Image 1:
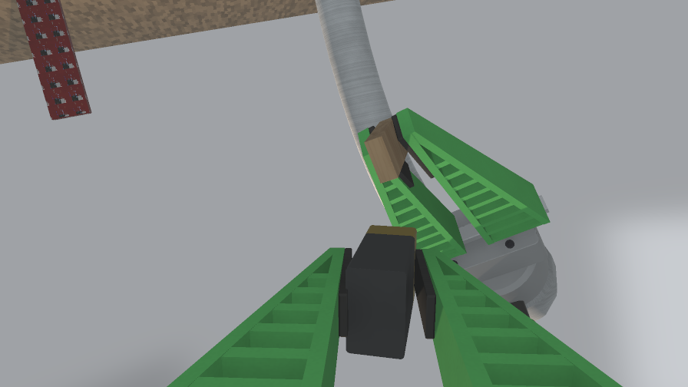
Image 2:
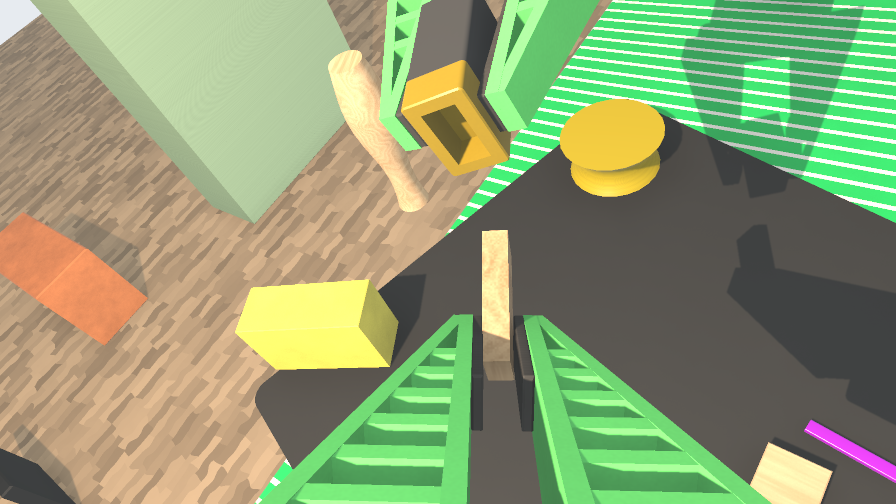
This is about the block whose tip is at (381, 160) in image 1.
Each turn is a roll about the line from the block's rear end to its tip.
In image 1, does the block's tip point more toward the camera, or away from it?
toward
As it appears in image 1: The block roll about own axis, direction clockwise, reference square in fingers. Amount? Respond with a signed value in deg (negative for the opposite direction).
7
